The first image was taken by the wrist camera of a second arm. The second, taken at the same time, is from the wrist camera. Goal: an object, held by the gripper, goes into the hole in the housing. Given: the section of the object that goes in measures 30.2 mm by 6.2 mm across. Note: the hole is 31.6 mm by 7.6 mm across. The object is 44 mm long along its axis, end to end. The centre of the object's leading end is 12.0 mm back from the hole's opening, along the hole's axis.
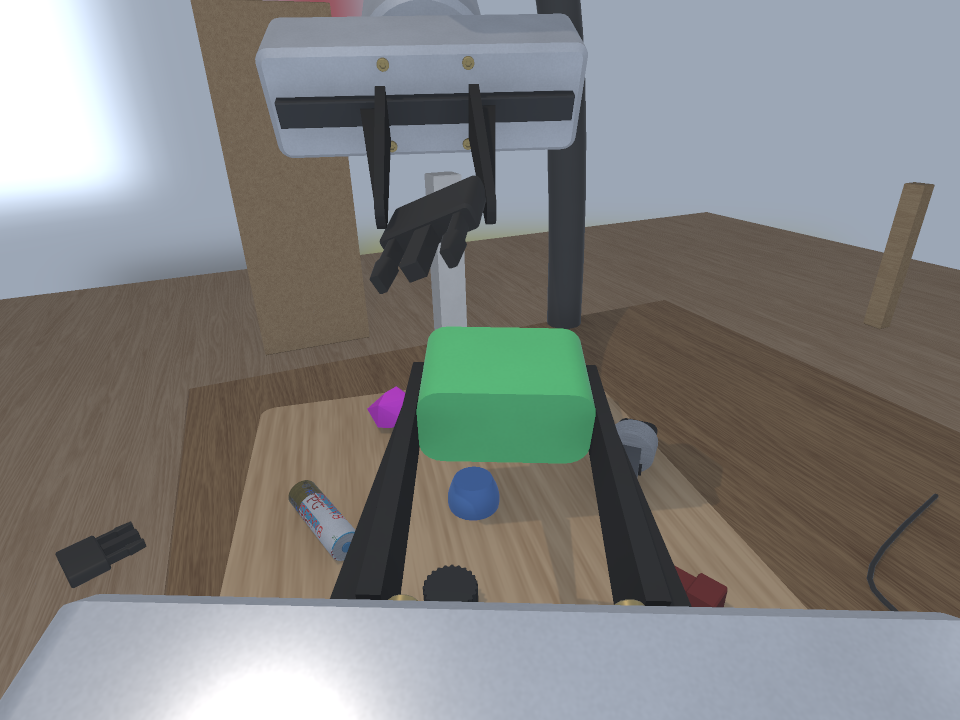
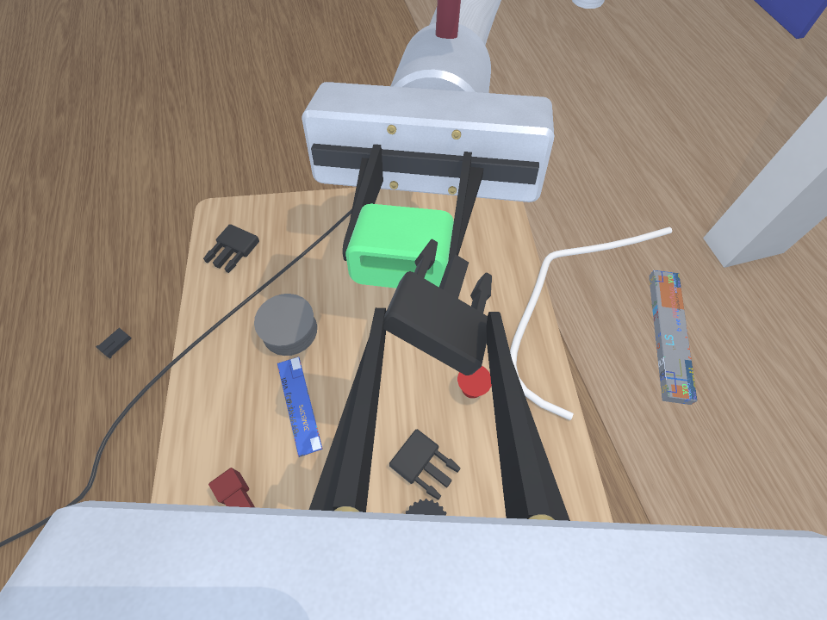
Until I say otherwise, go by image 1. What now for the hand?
Tilt the object's rear end 5.8° left and 6.1° away from the camera, pivoting on its leading end. Roll it 26.8° counterclockwise, as seen from its rear end. Move the object 27.7 mm right and 14.2 mm away from the camera. Then guide it straight in.

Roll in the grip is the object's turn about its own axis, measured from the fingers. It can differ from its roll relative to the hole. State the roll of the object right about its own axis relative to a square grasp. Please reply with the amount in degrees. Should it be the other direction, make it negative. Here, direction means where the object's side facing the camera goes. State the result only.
-27.0

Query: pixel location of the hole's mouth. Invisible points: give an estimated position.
(501,345)

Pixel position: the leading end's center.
(412,272)

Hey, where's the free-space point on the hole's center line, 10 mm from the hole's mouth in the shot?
(501,326)

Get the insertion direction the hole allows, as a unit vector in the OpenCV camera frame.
[-0.02, 0.60, -0.80]

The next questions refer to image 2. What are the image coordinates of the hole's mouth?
(396,265)

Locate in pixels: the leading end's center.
(458,262)

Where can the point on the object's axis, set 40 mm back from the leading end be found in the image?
(433,338)

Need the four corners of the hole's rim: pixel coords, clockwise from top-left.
(359,254), (433,262), (433,275), (360,267)

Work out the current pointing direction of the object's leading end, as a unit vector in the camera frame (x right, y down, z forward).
[0.26, -0.67, 0.69]

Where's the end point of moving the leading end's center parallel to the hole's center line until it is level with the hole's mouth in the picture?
(460,241)

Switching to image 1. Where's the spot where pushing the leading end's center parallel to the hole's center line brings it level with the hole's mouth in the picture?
(407,293)

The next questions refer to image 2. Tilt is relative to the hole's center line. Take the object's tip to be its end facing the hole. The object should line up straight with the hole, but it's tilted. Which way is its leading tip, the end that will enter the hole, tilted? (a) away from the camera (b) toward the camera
a

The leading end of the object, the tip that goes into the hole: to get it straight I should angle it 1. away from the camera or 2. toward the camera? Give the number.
2
